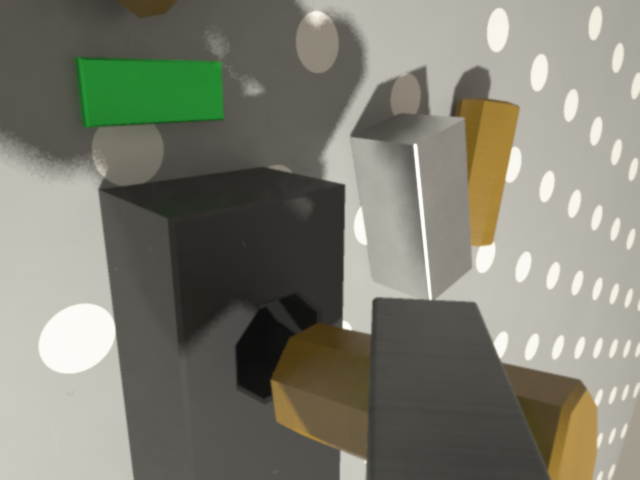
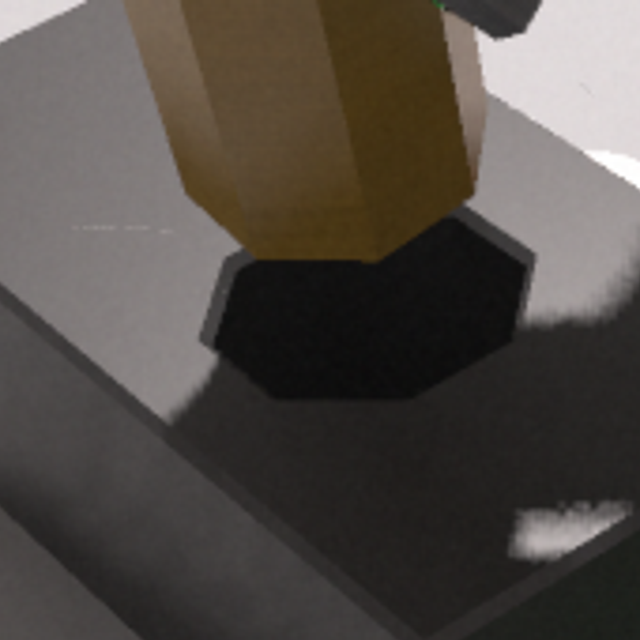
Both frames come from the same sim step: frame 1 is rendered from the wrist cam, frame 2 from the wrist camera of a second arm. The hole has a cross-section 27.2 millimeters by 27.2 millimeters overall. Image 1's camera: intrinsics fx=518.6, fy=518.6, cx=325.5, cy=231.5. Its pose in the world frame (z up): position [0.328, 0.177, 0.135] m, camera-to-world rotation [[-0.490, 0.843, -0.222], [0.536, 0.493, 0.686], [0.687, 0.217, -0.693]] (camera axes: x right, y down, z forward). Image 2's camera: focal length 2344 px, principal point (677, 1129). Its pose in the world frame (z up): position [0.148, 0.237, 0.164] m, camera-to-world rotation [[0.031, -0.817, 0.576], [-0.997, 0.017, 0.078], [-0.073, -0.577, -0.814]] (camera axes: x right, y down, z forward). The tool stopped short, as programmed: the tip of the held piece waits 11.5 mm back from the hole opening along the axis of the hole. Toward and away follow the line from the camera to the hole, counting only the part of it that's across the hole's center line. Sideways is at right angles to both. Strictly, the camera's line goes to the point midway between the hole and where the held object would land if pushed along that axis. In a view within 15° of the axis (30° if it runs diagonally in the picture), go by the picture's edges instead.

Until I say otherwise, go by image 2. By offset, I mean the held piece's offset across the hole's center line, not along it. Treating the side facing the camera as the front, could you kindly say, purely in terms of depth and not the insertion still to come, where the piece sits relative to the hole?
Behind it

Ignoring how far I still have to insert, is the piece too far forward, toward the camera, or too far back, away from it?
It's too far back.

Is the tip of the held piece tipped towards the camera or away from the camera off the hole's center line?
away

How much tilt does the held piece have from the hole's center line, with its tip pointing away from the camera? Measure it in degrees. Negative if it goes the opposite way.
11

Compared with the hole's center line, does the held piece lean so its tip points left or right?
right
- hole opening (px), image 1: (281, 347)
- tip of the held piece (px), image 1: (306, 376)
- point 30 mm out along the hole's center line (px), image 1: (366, 397)
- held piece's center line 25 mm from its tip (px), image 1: (391, 403)
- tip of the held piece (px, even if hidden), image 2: (340, 160)
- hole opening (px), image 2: (368, 296)
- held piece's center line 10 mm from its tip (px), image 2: (316, 65)
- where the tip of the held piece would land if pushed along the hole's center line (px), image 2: (364, 277)
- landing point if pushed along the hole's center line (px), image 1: (277, 358)

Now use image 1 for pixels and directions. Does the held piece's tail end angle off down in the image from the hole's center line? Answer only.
no
